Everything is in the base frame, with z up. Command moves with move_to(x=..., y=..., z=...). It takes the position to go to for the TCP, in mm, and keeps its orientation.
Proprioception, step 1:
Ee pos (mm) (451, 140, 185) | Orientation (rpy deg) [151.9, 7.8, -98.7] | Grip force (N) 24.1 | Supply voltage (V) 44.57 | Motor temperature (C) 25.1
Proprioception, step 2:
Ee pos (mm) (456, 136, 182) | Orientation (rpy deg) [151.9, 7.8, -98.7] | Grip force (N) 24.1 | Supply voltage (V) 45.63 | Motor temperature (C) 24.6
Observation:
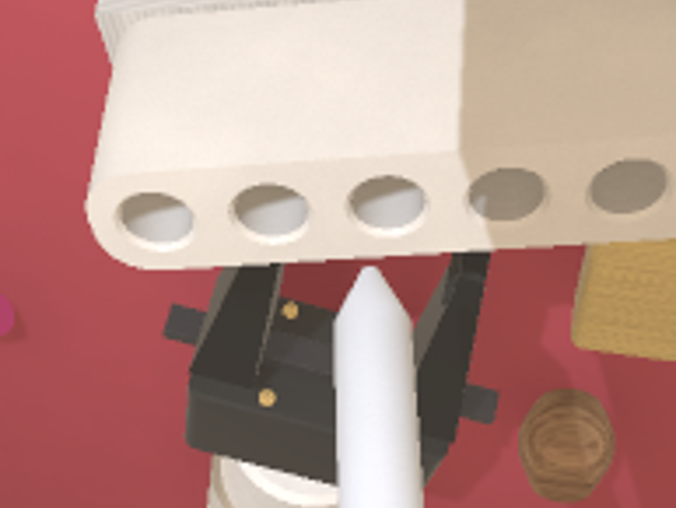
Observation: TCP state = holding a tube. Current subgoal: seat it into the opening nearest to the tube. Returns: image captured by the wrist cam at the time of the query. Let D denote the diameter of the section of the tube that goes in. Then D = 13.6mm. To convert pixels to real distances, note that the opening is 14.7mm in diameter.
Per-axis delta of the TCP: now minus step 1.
(5, -4, -3)
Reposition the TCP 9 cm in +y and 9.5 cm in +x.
move_to(x=551, y=226, z=182)
